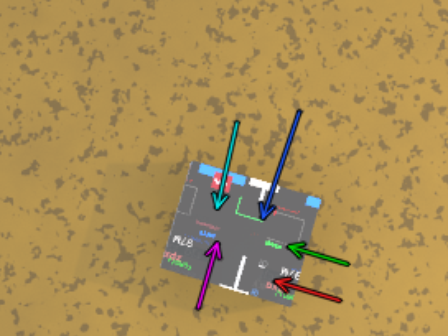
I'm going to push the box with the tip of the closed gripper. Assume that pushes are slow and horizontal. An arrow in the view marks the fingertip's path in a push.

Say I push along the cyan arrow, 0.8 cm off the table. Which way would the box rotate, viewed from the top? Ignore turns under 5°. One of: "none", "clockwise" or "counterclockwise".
counterclockwise
